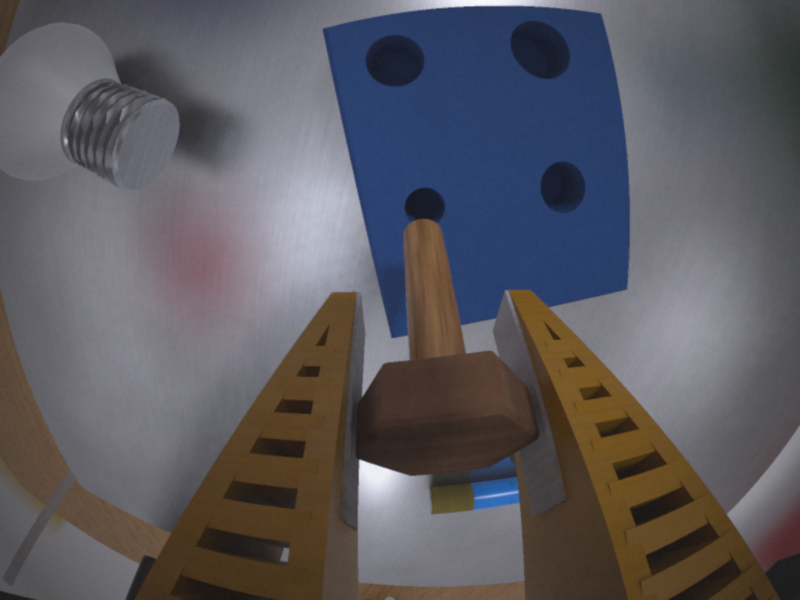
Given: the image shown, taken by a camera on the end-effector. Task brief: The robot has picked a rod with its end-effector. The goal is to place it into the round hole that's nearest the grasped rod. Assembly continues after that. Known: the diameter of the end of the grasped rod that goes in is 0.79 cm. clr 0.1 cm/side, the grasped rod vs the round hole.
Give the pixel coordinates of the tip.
(422, 235)
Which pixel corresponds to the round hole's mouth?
(424, 207)
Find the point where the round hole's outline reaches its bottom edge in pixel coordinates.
(424, 227)
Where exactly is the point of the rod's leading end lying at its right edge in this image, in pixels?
(442, 235)
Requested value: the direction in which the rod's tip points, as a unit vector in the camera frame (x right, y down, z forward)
[-0.02, -0.71, 0.71]
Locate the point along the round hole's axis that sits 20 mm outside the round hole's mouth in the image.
(435, 221)
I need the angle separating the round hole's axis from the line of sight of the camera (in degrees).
9
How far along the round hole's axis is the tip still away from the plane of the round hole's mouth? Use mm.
Can't tell exactly from nearly end-on: about 13 to 24 mm. A side view would help.
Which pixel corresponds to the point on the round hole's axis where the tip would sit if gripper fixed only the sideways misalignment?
(432, 218)
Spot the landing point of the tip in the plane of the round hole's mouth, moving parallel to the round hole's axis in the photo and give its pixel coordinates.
(417, 221)
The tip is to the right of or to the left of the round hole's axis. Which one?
Left
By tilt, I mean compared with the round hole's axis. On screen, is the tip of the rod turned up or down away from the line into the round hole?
up
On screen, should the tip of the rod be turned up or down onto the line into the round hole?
down
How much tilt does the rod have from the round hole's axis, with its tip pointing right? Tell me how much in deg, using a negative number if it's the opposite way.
0
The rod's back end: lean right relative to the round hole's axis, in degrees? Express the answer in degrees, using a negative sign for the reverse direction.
0
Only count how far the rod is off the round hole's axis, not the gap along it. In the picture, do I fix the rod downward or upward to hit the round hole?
Fix it upward in the picture.
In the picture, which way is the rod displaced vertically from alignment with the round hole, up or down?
Down
